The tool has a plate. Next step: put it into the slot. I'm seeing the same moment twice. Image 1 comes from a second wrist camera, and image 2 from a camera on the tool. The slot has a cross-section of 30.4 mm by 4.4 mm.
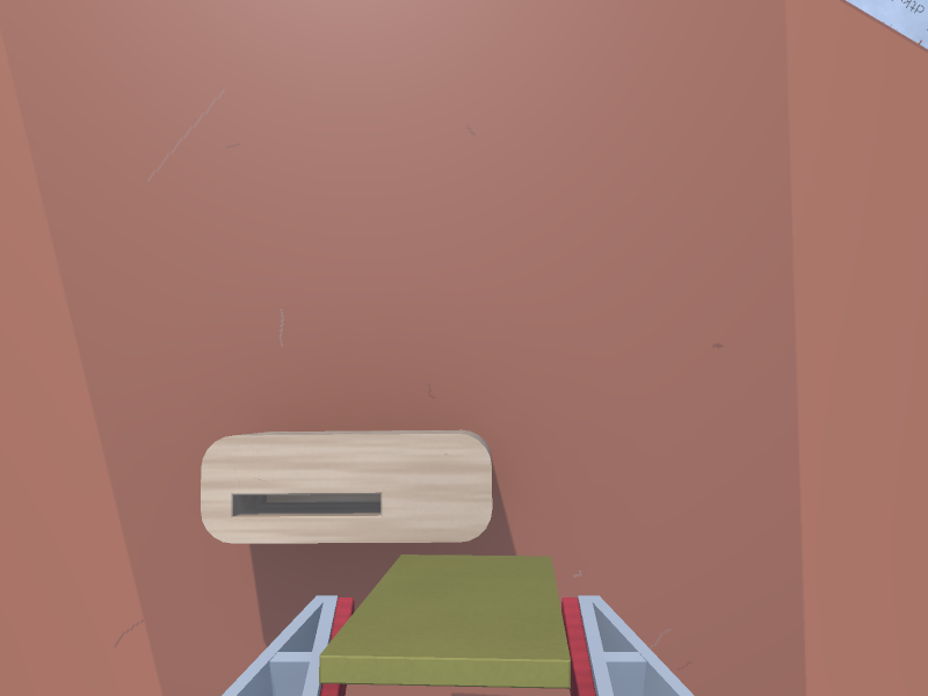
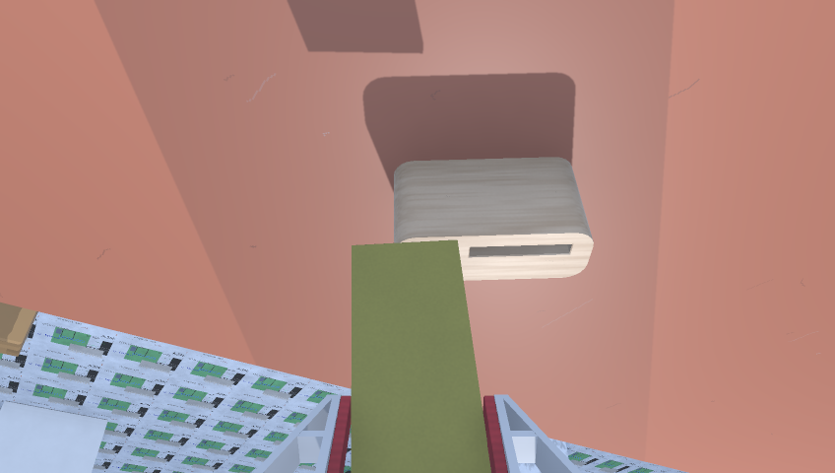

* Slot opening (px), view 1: (306, 505)
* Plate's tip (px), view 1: (475, 563)
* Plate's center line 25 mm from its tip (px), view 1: (468, 588)
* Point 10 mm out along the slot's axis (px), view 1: (296, 510)
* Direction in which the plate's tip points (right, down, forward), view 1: [0.07, 0.06, 1.00]
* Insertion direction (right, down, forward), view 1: [0.03, 0.07, 1.00]
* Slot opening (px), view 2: (520, 250)
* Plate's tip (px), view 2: (404, 245)
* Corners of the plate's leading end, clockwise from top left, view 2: (351, 244), (457, 239), (456, 246), (352, 252)
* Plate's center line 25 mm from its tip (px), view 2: (410, 322)
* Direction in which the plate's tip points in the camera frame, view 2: [-0.07, -0.76, 0.65]
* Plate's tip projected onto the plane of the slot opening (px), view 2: (404, 230)
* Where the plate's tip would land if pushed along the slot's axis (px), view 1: (476, 559)
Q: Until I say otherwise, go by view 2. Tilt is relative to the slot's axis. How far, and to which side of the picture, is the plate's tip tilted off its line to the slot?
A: 2.3° to the left
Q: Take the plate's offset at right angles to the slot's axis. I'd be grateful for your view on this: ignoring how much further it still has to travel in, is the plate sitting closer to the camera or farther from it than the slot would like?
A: closer
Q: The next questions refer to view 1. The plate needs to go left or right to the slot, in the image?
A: Left
